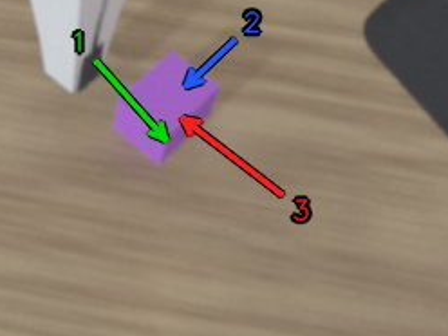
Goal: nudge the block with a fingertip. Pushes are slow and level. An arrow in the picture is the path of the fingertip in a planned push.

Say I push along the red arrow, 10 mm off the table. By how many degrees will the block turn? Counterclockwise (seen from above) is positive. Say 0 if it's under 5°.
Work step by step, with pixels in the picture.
The push goes from [281, 194] to [183, 119].
In the picture, it goes mostly left.
The center of mass is at [166, 107].
The push's line passes through the center of mass.
Pushing left, through the center of mass, slides it with almost no turn.
Answer: 0
